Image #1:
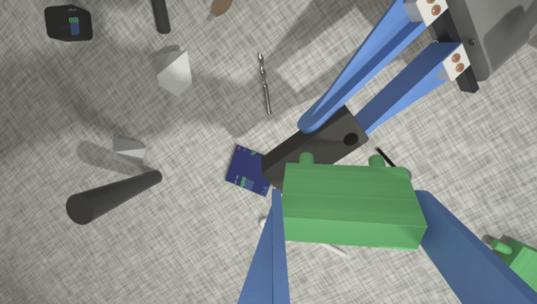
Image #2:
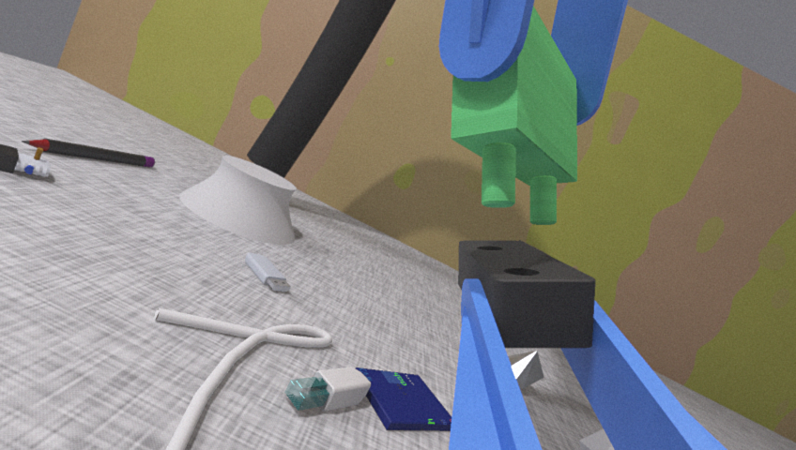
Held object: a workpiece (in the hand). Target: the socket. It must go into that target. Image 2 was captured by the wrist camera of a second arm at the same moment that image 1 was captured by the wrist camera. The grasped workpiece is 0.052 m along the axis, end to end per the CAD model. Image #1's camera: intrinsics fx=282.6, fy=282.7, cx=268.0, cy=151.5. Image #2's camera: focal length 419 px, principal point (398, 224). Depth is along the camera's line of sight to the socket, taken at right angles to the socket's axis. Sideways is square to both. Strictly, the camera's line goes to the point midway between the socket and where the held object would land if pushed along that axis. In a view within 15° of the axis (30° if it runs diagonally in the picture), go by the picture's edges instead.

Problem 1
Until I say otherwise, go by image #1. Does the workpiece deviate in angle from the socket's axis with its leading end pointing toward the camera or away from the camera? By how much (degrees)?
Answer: 0°

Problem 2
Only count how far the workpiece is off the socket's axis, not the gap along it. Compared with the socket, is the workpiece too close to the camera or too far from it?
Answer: Too close

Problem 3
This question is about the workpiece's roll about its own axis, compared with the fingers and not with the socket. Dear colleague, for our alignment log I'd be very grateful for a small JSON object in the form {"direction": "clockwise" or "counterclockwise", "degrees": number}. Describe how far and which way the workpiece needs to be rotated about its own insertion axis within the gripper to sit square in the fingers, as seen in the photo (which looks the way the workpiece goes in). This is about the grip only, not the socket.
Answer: {"direction": "clockwise", "degrees": 4}

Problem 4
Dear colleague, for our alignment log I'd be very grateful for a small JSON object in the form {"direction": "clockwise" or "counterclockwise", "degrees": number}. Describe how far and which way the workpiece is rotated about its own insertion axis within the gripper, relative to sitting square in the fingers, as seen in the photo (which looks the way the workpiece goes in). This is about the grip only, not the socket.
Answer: {"direction": "counterclockwise", "degrees": 4}

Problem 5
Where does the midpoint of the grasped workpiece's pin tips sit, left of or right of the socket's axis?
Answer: Right

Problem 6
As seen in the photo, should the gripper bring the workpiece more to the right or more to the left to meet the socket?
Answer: It should bring it more to the left.

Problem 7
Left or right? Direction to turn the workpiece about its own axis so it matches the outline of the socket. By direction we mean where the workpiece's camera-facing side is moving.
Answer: Left

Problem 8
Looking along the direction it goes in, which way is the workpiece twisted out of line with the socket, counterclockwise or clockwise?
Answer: It's twisted 35° clockwise out of line.

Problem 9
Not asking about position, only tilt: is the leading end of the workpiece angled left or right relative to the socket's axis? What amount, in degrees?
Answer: Right, 13°

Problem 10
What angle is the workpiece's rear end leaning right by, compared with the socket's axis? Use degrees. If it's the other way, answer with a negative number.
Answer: -13
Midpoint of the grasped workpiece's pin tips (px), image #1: (340, 158)
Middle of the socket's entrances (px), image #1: (324, 156)
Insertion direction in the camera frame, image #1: [-0.07, -0.53, 0.84]
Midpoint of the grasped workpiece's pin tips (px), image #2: (523, 215)
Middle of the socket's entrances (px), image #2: (503, 258)
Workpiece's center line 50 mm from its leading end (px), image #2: (525, 53)
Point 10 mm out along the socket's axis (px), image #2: (504, 226)
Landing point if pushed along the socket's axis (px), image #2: (521, 264)
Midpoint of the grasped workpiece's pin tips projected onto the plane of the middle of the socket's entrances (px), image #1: (334, 145)
